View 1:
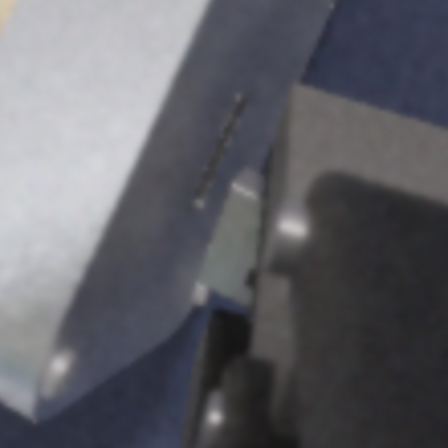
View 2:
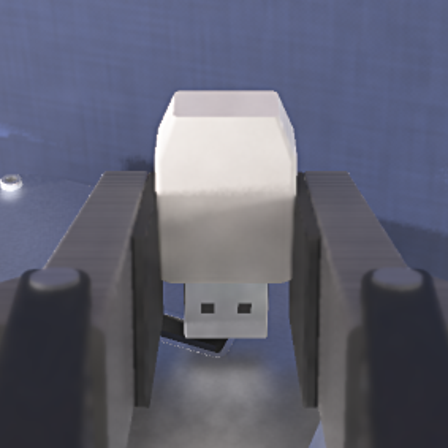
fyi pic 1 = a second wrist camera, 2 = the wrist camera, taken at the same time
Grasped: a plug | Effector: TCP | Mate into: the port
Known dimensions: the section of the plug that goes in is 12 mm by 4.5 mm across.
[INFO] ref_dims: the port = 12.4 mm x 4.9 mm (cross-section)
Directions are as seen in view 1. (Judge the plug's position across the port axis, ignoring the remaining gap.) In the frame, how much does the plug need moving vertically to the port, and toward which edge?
6.3 mm, toward the top edge

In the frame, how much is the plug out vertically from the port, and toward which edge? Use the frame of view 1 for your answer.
6.3 mm, toward the bottom edge

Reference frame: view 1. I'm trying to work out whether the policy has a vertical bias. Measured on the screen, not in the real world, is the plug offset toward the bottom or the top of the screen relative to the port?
Bottom
